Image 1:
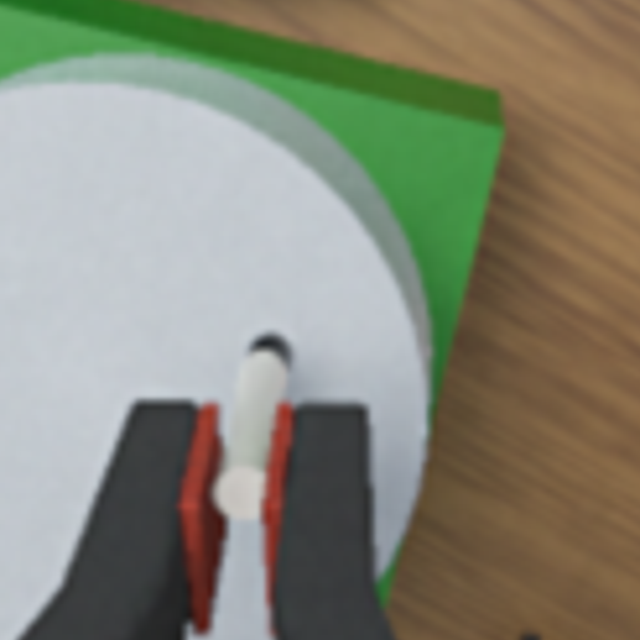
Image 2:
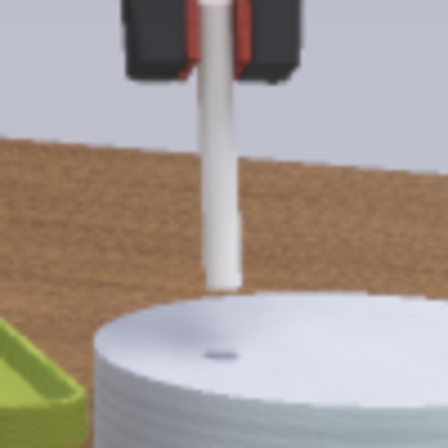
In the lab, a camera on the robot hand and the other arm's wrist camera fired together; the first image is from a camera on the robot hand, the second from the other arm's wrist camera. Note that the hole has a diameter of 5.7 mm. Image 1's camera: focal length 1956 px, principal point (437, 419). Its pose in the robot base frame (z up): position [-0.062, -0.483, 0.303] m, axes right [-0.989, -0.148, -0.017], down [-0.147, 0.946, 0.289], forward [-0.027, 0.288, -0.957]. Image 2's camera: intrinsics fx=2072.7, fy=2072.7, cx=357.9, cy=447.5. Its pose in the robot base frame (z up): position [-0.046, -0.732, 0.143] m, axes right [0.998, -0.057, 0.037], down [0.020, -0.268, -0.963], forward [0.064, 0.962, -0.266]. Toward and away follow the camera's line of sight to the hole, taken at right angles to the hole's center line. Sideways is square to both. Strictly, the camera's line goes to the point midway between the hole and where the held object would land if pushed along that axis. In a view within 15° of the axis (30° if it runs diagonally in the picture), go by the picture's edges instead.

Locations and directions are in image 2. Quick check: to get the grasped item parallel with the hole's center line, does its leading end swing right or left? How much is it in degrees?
3° left

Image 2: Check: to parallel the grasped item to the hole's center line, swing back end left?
no

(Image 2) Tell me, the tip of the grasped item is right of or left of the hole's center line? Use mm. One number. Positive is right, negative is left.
0
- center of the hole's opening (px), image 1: (270, 356)
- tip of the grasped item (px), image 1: (263, 374)
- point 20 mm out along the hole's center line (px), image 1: (253, 401)
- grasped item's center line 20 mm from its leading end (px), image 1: (255, 424)
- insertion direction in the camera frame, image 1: [0.02, -0.29, 0.96]
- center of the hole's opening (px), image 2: (222, 355)
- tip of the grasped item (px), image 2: (223, 286)
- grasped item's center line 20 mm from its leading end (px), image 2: (218, 155)
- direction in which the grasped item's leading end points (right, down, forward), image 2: [0.02, 0.96, 0.28]
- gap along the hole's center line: 11 mm
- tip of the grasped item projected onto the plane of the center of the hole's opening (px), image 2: (222, 356)
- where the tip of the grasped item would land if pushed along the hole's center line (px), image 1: (272, 349)
